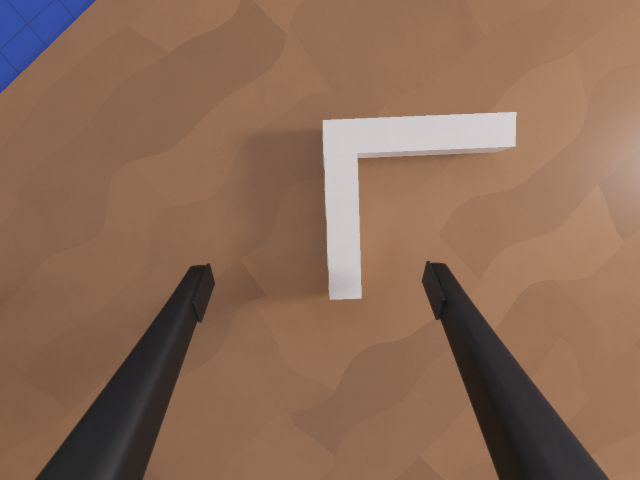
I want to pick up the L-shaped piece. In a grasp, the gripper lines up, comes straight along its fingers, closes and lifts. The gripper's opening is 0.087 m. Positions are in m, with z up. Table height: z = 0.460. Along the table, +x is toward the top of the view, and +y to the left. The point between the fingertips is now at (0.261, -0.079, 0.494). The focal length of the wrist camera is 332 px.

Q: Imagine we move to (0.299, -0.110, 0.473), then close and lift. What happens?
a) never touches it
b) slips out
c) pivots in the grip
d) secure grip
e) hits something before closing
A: d
